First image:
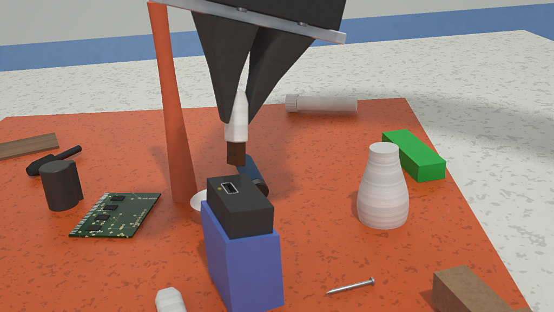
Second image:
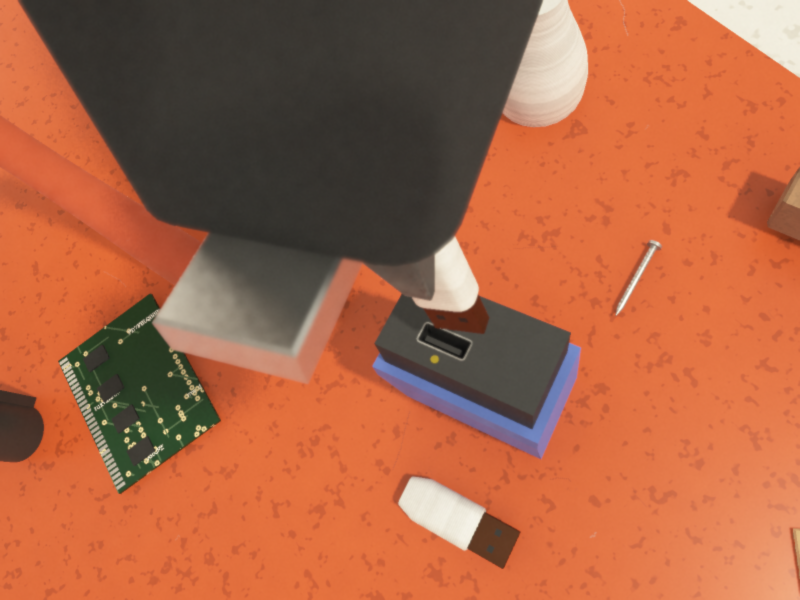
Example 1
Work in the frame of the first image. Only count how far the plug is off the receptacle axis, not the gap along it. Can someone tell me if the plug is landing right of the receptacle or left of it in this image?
It's landing right of it.
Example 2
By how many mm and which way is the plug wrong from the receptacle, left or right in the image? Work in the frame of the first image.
3.0 mm right
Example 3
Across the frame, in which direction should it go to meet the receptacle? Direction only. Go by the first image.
left
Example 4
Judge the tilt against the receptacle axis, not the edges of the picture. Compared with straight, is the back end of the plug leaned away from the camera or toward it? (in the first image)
Away from the camera
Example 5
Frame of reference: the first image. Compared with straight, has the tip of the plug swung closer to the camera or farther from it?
closer
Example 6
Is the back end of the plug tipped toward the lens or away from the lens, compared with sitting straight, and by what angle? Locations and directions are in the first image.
Away from the lens, 15°
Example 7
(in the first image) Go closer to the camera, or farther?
Farther.
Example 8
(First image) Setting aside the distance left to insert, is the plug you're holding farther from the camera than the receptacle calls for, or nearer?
Nearer
